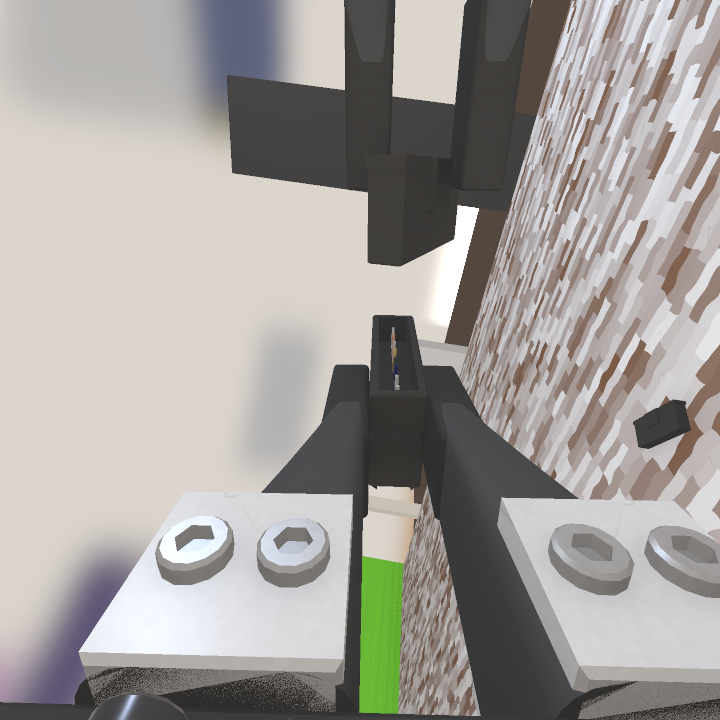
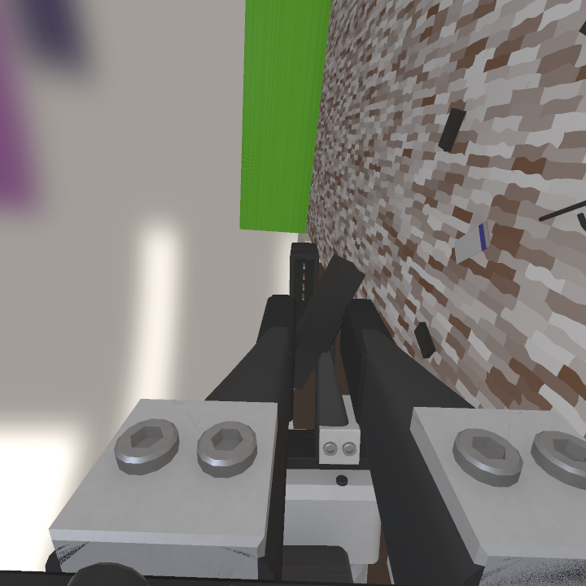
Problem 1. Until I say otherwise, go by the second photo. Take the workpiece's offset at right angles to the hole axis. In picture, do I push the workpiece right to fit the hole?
No
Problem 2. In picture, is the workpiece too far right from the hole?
Yes
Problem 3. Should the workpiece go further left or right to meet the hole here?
left
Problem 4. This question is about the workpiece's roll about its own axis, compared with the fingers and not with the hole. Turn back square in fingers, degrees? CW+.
-24.0°
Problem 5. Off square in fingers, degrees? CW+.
+24.0°
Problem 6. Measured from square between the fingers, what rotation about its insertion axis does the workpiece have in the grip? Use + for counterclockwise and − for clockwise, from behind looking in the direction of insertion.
-24.0°
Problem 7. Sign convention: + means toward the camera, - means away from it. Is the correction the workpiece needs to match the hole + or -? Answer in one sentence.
The correction is -.
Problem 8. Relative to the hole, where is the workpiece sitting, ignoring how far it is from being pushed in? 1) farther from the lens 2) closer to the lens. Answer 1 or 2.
2
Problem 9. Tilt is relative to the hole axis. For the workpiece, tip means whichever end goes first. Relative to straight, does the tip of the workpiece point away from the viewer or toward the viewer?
away
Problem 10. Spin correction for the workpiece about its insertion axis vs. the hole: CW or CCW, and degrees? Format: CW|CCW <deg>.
CCW 24.0
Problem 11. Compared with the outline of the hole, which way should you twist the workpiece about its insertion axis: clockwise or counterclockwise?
Twist it counterclockwise.
